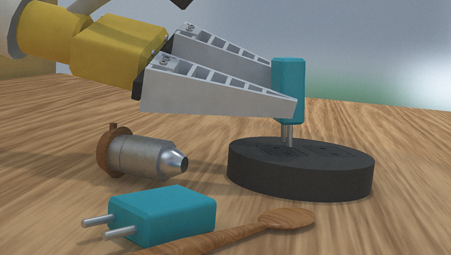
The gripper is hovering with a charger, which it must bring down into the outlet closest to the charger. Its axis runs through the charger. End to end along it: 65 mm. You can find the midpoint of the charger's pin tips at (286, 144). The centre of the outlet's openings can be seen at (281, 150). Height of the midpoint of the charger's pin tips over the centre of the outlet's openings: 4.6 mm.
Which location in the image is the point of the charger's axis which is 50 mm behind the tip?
(287, 78)
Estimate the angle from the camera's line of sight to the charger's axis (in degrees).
79°
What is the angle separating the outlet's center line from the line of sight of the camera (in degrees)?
78°
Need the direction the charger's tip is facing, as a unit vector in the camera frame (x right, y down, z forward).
[0.00, 0.98, 0.17]
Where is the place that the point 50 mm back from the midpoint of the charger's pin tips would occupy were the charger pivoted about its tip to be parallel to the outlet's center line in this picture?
(293, 79)
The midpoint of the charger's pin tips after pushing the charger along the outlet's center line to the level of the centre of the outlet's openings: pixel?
(285, 150)
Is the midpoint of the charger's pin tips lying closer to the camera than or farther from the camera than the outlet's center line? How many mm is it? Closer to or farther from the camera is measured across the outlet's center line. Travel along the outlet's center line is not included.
Unclear from this view: probably between 3.0 mm closer and 13.0 mm farther. I'd look again from closer, or from another side.
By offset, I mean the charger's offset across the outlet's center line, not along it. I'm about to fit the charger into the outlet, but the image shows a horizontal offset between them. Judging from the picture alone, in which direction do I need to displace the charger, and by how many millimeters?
Left, 3.3 mm.
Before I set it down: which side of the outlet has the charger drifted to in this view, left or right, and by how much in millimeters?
Right, 3.3 millimeters
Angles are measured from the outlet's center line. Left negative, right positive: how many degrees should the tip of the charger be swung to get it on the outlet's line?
-5°
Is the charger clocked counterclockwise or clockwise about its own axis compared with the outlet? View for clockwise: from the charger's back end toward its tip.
Clockwise
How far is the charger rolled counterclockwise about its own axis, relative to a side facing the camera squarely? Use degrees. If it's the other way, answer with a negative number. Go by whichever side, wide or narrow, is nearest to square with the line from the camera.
14
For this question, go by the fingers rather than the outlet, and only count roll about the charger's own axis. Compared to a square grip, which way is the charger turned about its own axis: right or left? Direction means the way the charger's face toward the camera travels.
Right
